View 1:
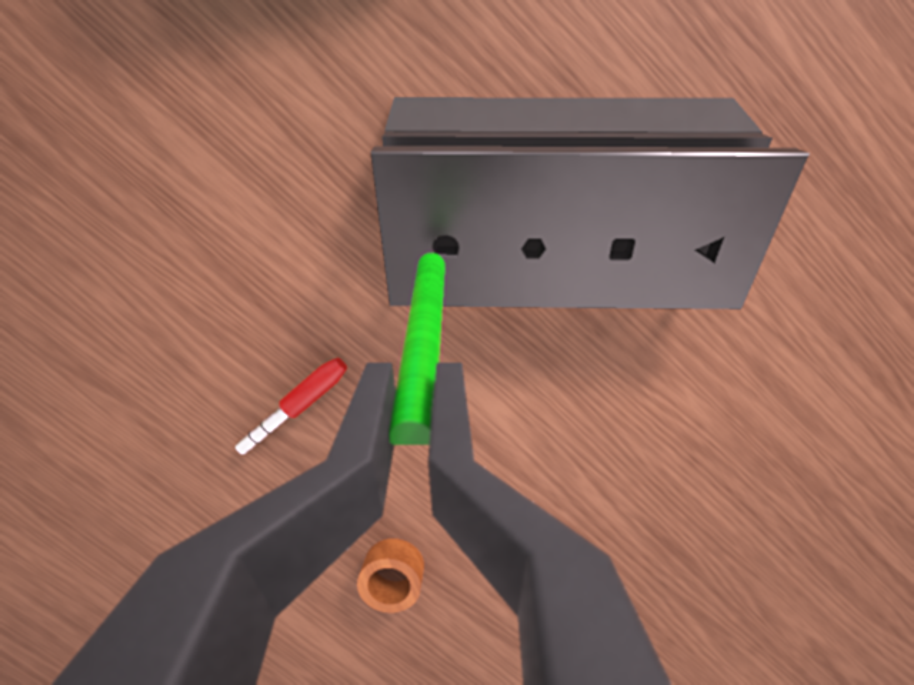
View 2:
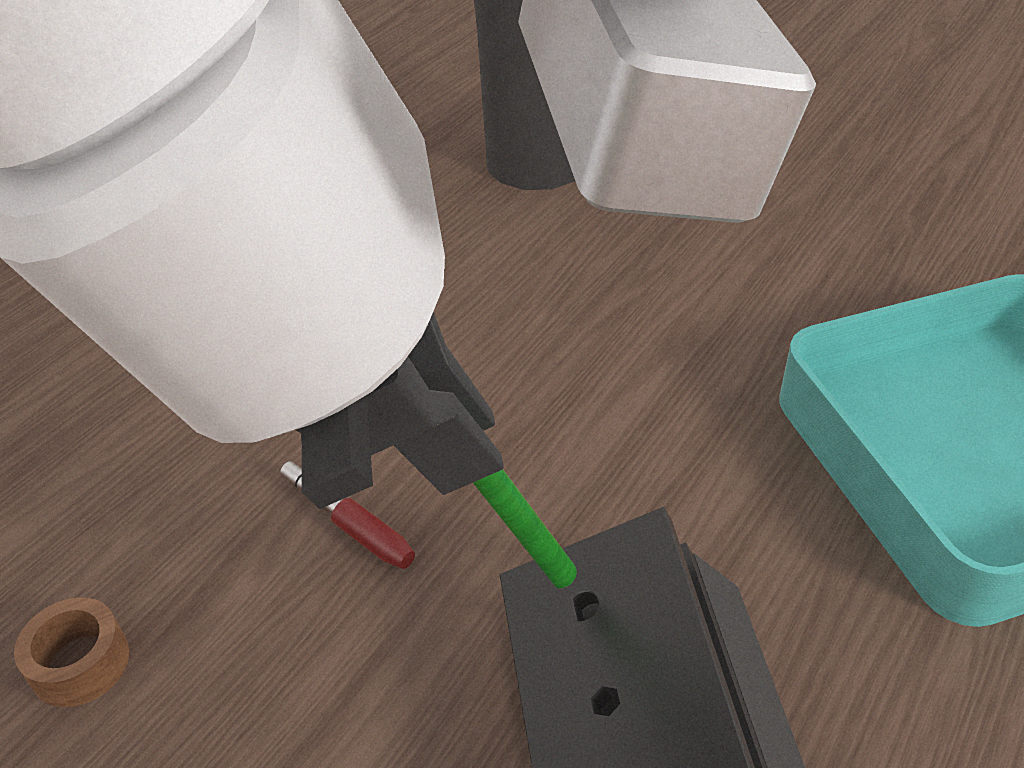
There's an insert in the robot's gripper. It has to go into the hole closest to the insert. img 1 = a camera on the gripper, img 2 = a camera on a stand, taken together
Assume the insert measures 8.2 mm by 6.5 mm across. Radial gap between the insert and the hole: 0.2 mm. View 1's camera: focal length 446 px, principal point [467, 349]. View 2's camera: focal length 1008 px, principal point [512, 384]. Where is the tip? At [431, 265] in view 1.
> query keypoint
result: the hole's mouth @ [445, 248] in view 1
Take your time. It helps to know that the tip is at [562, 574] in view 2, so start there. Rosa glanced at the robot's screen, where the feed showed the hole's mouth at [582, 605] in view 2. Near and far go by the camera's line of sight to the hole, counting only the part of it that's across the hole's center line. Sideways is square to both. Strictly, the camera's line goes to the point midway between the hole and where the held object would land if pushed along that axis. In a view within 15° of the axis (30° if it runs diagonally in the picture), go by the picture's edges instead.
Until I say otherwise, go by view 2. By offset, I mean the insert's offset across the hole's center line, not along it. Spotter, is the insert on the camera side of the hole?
No
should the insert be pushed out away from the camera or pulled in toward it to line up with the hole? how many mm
pulled in toward the camera, 4 mm
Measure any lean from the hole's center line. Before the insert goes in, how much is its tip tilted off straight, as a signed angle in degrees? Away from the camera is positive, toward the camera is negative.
+2°
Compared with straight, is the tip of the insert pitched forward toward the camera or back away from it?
The tip is pitched back away from the camera.
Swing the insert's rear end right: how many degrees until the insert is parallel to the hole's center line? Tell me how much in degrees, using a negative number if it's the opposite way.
-1
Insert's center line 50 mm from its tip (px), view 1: [419, 364]
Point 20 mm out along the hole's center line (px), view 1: [441, 277]
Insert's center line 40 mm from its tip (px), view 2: [501, 496]
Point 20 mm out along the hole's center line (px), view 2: [553, 569]
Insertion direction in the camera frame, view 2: [0.43, 0.61, 0.67]
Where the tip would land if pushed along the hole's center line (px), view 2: [578, 594]
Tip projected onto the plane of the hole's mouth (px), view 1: [434, 249]
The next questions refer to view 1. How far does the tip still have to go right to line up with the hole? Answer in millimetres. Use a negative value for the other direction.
4
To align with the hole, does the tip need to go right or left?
Right
